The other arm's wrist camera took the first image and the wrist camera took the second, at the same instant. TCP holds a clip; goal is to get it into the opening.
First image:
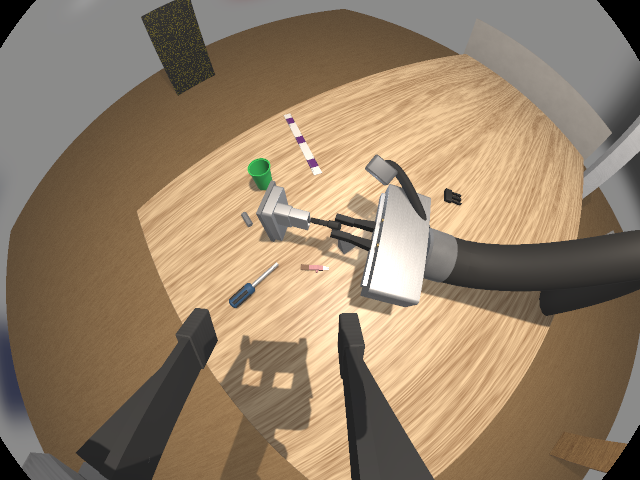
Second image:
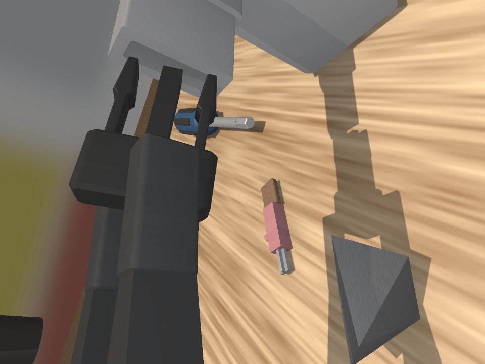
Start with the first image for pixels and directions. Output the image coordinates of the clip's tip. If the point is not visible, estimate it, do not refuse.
(312, 220)
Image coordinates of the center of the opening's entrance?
(308, 221)
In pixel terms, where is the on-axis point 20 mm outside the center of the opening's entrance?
(323, 225)
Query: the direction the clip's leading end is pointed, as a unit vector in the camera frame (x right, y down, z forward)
[-0.95, -0.23, 0.20]
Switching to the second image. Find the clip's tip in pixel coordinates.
(172, 75)
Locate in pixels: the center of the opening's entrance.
(172, 68)
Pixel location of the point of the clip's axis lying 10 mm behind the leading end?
(165, 105)
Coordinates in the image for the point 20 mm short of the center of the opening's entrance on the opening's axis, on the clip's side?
(164, 132)
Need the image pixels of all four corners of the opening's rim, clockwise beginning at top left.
(131, 39), (219, 80), (206, 93), (122, 56)
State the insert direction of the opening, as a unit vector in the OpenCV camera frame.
[0.02, -0.90, 0.43]
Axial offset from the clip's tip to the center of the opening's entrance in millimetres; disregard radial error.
4 mm
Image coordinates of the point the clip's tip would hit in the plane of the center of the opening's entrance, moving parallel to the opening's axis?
(174, 62)
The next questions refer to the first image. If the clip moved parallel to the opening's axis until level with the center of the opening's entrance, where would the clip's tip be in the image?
(309, 219)
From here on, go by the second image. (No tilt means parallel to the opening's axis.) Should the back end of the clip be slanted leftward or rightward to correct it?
It should be slanted rightward.
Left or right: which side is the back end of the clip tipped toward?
Left
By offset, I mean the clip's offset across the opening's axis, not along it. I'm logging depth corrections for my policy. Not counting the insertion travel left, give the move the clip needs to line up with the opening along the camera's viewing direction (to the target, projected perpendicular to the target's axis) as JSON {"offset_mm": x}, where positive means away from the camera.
{"offset_mm": 2}
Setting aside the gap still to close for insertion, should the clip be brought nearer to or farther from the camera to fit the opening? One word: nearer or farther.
farther
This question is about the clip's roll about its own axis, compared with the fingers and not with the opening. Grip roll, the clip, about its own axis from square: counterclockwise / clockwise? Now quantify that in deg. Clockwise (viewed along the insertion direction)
23° counterclockwise
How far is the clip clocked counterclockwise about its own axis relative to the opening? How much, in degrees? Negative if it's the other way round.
+23
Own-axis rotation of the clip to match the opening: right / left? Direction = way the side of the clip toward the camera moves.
Right
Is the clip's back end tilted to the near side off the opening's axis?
Yes
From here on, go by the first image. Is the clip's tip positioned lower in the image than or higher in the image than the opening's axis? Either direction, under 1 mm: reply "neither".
Higher
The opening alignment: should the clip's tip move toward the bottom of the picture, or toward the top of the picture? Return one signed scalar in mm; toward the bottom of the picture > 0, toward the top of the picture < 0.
+2
